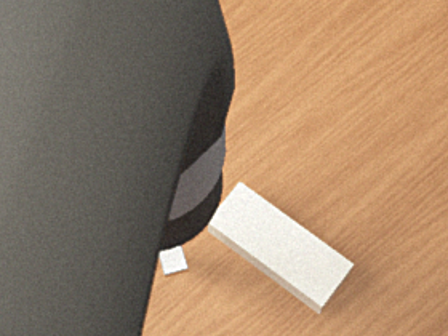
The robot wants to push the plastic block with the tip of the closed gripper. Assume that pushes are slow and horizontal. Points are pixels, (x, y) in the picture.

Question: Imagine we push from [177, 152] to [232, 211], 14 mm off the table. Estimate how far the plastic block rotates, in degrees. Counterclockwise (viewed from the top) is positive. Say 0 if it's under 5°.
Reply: 0
